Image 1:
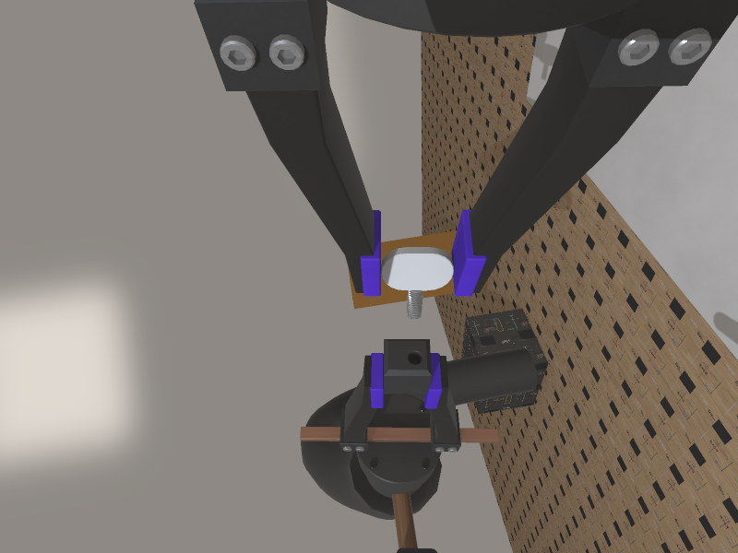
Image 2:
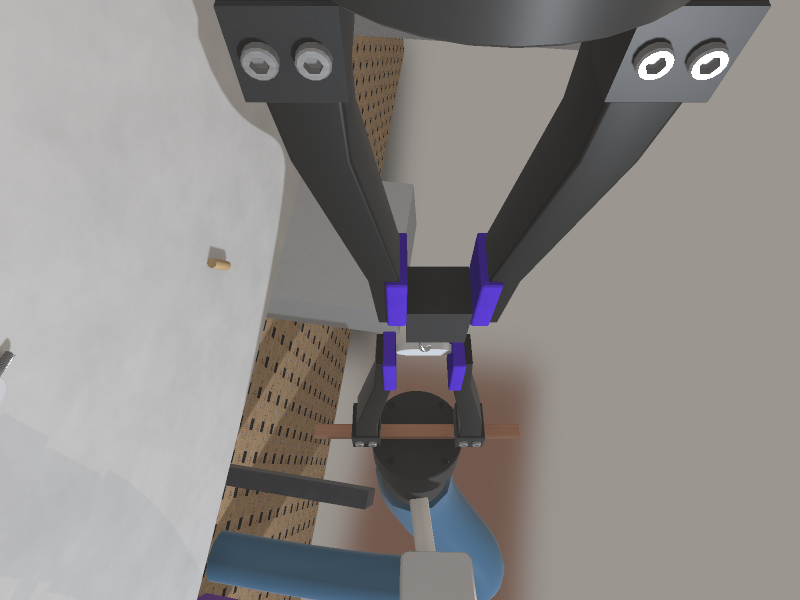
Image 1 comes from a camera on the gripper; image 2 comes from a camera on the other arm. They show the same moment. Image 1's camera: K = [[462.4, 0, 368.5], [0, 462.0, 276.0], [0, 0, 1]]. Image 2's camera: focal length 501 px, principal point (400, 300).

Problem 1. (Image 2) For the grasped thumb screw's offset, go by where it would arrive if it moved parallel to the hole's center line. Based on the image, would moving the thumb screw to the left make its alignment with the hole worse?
No

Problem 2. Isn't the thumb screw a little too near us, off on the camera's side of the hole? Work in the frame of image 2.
No

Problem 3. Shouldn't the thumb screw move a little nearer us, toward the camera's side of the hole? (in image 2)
Yes

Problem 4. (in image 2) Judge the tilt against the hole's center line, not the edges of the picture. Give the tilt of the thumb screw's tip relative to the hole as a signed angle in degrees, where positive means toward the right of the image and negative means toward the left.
+2°

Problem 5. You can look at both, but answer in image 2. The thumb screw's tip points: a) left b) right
b

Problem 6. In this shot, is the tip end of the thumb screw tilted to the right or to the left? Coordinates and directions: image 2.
It's tilted to the right.

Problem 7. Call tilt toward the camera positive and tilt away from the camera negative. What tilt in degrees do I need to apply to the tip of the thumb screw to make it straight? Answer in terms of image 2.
-13°

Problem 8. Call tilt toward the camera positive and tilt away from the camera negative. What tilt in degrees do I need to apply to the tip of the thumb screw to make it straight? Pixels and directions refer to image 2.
-13°
